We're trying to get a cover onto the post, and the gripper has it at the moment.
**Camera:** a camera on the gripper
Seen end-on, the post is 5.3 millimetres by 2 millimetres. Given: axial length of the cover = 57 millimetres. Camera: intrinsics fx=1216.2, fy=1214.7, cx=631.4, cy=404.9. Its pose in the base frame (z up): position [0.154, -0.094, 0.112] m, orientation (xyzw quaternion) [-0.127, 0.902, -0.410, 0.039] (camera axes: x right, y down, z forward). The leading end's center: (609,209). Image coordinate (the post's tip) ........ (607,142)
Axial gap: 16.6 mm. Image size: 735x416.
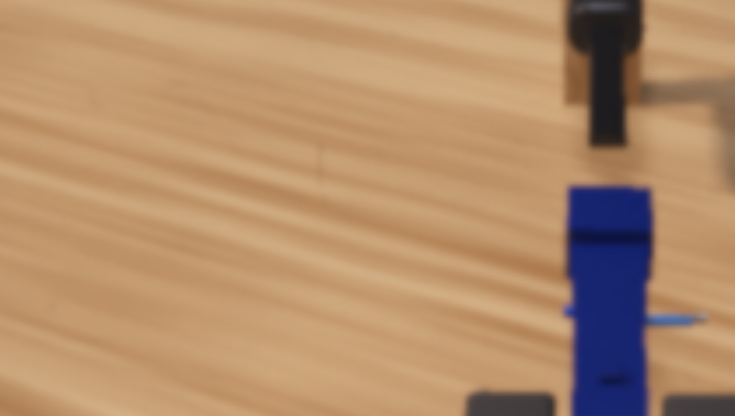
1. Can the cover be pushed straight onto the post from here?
Yes. It's lined up and straight, so push it straight on.
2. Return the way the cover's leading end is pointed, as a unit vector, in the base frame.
[0.27, -0.96, 0.00]
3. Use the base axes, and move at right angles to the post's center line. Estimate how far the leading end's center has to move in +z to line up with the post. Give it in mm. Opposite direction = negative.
0.0
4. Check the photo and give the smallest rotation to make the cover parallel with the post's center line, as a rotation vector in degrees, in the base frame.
[0, 0, 1]
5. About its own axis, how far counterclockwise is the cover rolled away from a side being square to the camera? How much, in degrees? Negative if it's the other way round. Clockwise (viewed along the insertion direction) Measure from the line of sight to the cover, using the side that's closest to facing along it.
-1
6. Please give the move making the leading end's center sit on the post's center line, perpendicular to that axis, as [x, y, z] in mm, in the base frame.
[0.1, 0.0, 0.0]
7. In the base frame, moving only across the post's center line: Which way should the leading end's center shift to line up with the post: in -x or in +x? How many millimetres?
0.1 mm +x
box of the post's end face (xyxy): [588, 135, 627, 149]
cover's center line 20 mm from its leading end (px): (609,305)
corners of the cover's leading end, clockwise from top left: (567,183), (652,185), (650,234), (567,232)
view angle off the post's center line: 29 degrees
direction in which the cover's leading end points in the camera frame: [-0.01, -0.66, 0.75]
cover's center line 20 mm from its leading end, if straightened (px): (611,306)
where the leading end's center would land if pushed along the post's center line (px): (608,142)
